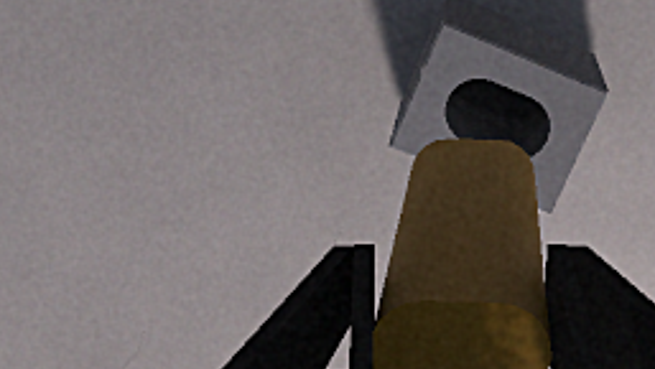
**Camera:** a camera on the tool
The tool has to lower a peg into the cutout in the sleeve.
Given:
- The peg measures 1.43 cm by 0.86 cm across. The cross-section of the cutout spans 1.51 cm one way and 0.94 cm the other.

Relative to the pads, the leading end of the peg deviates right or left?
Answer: right
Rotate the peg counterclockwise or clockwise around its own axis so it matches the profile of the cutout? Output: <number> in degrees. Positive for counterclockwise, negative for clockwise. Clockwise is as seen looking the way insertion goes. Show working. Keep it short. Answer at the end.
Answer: Across its leading end, its midline runs from [411, 174] to [534, 177]
Matched to the cutout, that would run from [416, 152] to [528, 199]
So it's rolled about 22° counterclockwise
Answer: -22
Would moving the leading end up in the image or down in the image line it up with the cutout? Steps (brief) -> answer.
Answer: Leading end at [472, 175], cutout at [497, 119]
Gap along the axis ≈ 37.5 mm
Pushed straight in, it lands at [475, 107]
Its miss has a component of 11.4 px up in the image
Scale that way ≈ 7.06 px/mm
Offset = 11.4 / 7.06 = 1.6 mm
Answer: down
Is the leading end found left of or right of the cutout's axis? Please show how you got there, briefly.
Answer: Leading end at [472, 175], cutout at [497, 119]
Gap along the axis ≈ 37.5 mm
Pushed straight in, it lands at [475, 107]
Its miss has a component of 22.5 px left
Scale that way ≈ 7.22 px/mm
Offset = 22.5 / 7.22 = 3.1 mm
Answer: left
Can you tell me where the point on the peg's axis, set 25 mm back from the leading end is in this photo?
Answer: [468, 235]
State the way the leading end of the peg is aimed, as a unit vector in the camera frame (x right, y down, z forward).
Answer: [0.07, -0.29, 0.96]
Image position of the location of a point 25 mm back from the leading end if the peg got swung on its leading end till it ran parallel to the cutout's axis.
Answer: [470, 238]
